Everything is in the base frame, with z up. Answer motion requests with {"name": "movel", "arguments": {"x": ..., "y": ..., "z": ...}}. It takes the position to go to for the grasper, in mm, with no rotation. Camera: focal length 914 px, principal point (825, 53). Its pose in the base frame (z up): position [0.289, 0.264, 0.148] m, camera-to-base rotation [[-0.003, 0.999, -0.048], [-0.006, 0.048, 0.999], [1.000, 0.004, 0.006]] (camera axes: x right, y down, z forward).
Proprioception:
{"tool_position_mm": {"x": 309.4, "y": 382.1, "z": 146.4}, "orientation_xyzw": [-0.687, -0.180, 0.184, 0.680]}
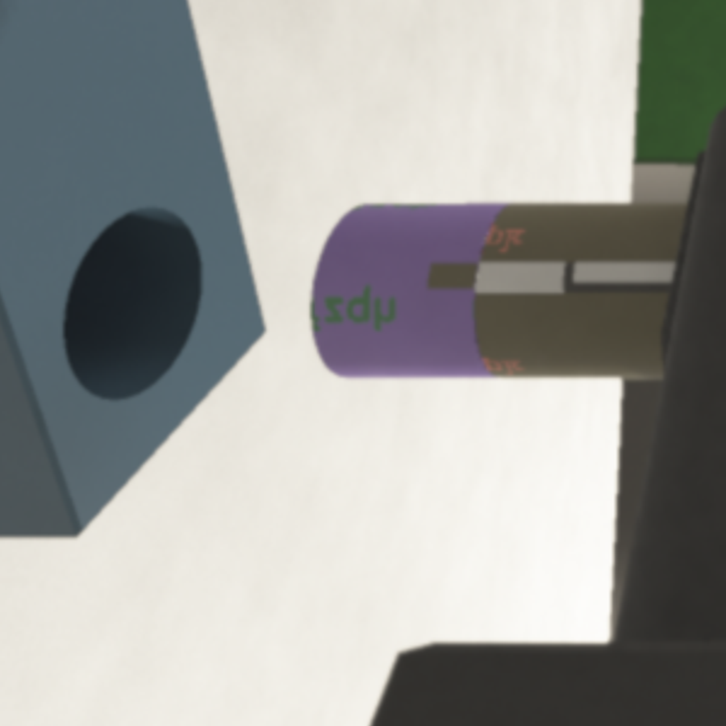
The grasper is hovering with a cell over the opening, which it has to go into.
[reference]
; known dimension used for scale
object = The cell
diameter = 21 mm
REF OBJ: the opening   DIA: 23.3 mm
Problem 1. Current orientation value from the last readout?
[-0.687, -0.180, 0.184, 0.680]
